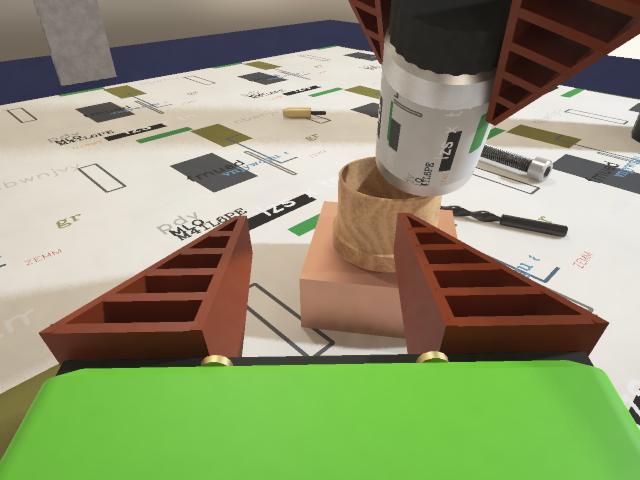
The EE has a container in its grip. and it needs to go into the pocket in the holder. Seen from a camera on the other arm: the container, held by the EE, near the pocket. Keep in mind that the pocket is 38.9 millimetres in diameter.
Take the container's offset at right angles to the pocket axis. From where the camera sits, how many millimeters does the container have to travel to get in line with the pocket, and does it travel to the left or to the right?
12 mm, to the left
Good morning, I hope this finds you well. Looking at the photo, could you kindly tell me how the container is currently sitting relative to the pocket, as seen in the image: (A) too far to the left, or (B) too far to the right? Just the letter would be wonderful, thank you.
B
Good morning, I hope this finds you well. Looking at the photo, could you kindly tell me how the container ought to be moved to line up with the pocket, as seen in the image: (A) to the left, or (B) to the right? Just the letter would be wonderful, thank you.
A
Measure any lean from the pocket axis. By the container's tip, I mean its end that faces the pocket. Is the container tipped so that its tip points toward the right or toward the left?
Its tip points toward the left.
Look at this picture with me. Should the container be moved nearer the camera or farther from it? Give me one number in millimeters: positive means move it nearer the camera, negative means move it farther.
-1 mm
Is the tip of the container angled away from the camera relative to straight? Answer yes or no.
yes
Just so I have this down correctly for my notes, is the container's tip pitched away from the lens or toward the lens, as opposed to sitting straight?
Away
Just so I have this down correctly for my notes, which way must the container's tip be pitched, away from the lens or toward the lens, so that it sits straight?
Toward
